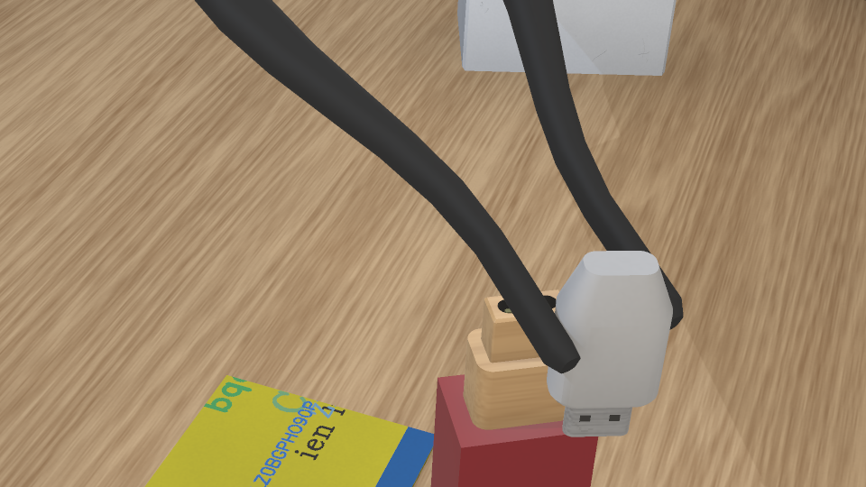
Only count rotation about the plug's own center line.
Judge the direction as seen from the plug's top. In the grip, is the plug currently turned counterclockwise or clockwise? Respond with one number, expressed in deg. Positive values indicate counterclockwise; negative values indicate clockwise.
-27.9
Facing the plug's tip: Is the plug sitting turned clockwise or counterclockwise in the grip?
counterclockwise
